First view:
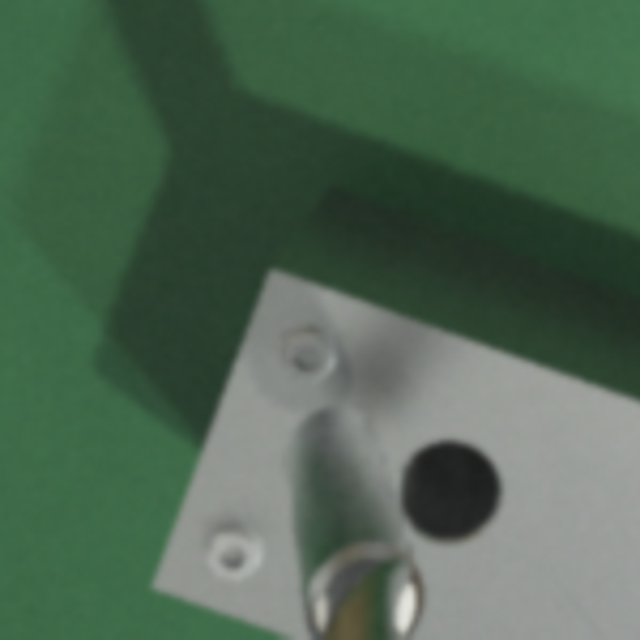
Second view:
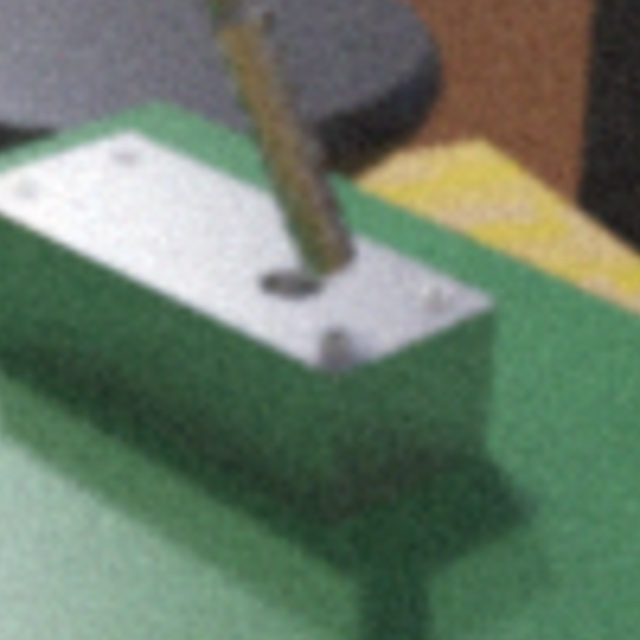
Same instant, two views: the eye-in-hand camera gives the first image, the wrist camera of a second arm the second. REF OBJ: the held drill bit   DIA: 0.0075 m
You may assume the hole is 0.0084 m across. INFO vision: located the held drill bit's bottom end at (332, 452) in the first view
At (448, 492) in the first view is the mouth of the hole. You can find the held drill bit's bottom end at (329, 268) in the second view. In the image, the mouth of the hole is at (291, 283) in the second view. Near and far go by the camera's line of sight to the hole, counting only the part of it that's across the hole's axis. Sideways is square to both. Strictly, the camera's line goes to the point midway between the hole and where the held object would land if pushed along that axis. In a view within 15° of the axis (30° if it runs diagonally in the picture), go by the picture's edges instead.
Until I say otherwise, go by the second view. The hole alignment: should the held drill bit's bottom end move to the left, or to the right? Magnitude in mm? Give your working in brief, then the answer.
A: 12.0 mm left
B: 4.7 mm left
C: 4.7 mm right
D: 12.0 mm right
Leading end at (329, 268), hole at (291, 283)
Gap along the axis ≈ 6.9 mm
Pushed straight in, it lands at (328, 319)
Its miss has a component of 37.8 px to the right
Scale that way ≈ 8.07 px/mm
Offset = 37.8 / 8.07 = 4.7 mm
Answer: B
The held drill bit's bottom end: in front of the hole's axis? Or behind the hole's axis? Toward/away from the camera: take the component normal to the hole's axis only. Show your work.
The second view: leading end at (329, 268), hole at (291, 283)
The first view: leading end at (332, 452), hole at (448, 492)
Let g be the gap along the axis, d the offset away from the second view's camera, and s the offset to the right in the second view
s ≈ 4.7 mm
In the second view it looks 2.0 mm out along the axis: 0.89 g + 0.45 d = 2.0
In the first view it looks -9.9 mm across the axis (right is positive): 0.7 d - 0.71 s = -9.9
Solving: g = 7.0 mm, d = -9.4 mm
Answer: in front
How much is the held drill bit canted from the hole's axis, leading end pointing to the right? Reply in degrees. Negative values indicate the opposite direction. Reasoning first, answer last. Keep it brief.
Leading end at (329, 268)
30 mm back along its center line: (252, 47)
If it were straight, that would be at (335, 35)
The difference has a component of 82.5 px to the left
At about 8.73 px/mm, that's 82.5 / 8.73 = 9.5 mm
Its back end leans asin(9.5 / 30) = 18° that way, so its leading end points to the right
Answer: +18
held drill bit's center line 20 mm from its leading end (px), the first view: (349, 531)
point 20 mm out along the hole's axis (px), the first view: (401, 618)
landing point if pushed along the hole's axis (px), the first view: (351, 415)
